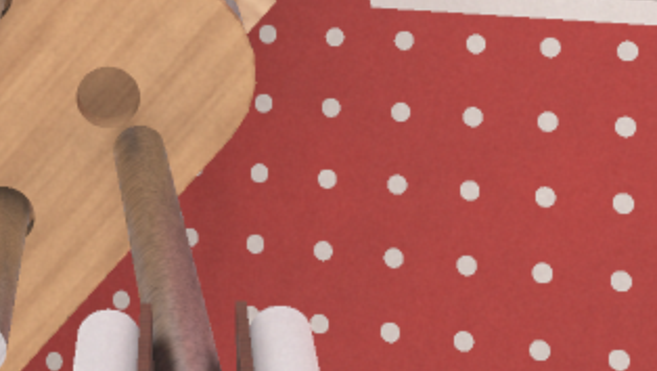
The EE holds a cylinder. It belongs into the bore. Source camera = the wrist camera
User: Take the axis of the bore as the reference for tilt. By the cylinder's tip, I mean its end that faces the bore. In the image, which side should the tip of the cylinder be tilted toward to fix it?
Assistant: Right

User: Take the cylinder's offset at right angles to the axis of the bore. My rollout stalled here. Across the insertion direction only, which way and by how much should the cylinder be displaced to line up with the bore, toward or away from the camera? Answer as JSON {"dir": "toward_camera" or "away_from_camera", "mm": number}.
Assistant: {"dir": "toward_camera", "mm": 6.7}

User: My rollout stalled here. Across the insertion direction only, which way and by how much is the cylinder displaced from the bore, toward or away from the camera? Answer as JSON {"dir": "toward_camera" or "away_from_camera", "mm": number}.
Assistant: {"dir": "away_from_camera", "mm": 6.7}

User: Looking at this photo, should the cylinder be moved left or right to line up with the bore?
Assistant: It should be moved left.

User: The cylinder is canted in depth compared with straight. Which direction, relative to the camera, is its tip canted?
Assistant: Toward the camera
